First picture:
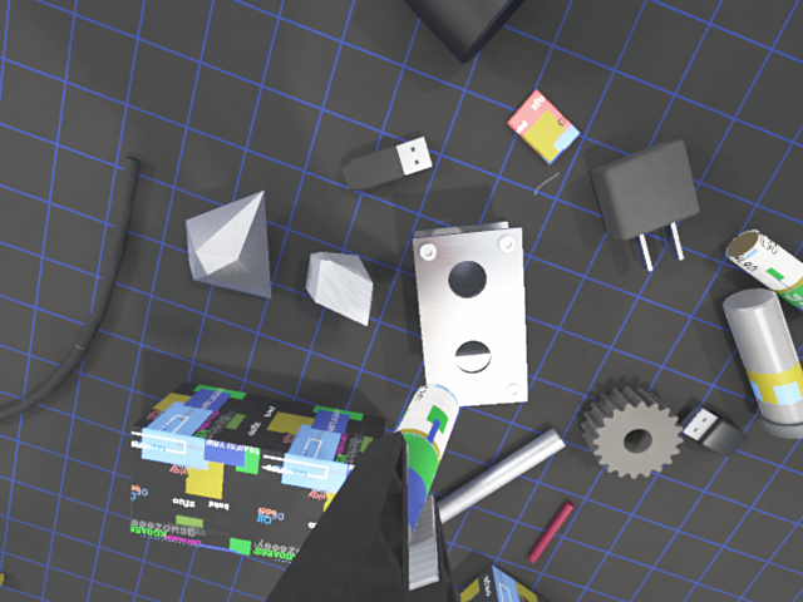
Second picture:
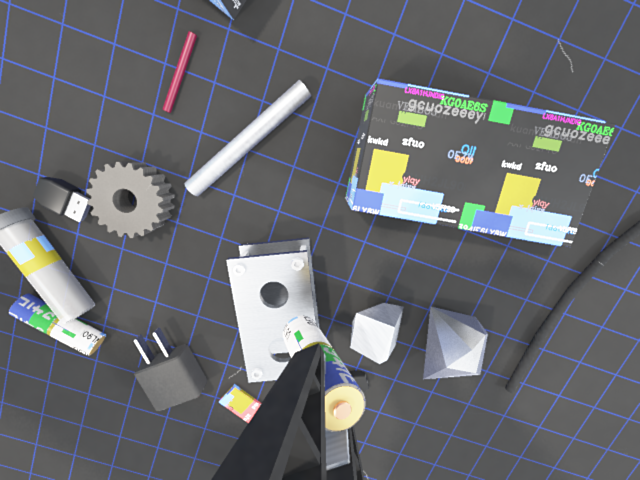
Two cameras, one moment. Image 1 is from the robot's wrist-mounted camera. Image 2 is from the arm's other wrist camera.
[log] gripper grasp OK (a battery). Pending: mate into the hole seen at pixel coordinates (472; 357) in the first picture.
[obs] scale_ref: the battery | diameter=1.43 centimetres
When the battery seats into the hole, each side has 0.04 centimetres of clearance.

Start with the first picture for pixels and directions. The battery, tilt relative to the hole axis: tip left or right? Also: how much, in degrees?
17 degrees right

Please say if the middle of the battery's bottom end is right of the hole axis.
no

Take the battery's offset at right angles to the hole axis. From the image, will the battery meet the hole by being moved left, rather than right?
No
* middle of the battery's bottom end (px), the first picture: (437,402)
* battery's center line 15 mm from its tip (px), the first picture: (424,430)
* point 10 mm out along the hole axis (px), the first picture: (475,367)
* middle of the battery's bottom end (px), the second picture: (300,332)
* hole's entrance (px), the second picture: (273,295)
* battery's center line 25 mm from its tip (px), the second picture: (316,362)
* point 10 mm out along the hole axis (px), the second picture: (271,303)
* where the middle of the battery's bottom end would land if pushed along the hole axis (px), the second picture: (304,294)
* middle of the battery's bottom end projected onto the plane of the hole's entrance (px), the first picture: (433,356)

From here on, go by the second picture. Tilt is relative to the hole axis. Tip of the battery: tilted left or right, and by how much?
Left by 15°

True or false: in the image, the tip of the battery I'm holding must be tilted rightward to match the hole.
True

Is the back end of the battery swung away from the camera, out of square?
No

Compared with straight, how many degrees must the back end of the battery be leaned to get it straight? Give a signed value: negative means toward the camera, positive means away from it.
+8°
